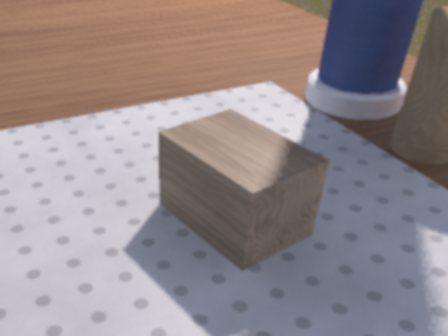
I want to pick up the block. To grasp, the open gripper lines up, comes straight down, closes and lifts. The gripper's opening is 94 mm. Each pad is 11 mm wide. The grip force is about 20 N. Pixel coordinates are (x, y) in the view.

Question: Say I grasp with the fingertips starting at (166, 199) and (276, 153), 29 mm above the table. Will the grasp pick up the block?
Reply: Yes
